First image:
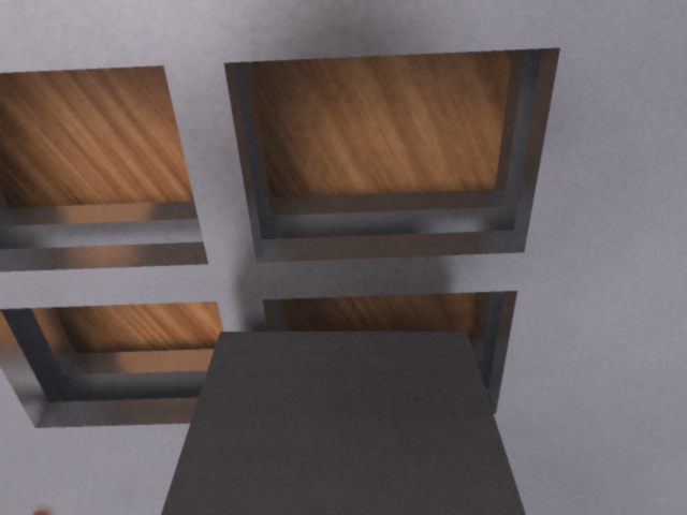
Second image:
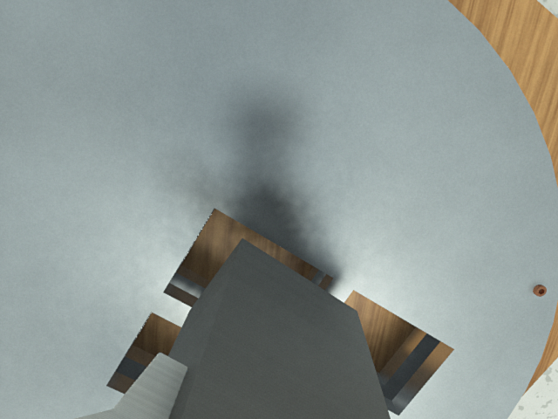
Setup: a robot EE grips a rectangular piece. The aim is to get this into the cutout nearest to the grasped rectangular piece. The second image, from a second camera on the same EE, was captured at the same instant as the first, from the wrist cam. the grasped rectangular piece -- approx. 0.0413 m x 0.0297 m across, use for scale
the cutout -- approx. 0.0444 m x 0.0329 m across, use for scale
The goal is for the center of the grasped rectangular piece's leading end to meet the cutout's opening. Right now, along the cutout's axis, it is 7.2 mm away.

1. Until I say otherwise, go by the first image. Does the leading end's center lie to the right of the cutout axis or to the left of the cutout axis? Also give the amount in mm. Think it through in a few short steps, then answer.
Leading end at (343,394), cutout at (389,361)
Gap along the axis ≈ 7.2 mm
Pushed straight in, it lands at (343,365)
Its miss has a component of 46.0 px to the left
Scale that way ≈ 5.22 px/mm
Offset = 46.0 / 5.22 = 8.8 mm
=> 8.8 mm left
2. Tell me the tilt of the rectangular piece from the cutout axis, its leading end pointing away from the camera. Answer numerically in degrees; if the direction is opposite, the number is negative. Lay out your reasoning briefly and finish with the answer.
If it were straight, the rectangular piece would be seen about 49° from end-on
It's seen about 42° from end-on
Its back end leans 49 - 42 = 7° nearer to the camera, so its leading end points further from the camera
=> 7
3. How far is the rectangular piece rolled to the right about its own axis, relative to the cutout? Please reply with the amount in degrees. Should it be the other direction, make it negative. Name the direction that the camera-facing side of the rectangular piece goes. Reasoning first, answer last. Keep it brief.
Across its leading end, its midline runs from (236,394) to (450,394)
Matched to the cutout, that would run from (236,397) to (451,390)
So it's rolled about 2° to the right
=> 2
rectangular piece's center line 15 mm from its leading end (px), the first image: (343,459)
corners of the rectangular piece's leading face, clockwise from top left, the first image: (228,332), (458,332), (444,447), (242,447)
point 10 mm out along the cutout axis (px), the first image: (393,403)
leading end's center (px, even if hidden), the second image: (273,308)
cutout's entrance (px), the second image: (248,285)
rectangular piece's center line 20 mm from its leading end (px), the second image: (269,358)
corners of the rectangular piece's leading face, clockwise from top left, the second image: (244,241), (351,309), (298,366), (195,307)
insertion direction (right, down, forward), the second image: [-0.05, -0.23, 0.97]
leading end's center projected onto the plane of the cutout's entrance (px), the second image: (272,296)
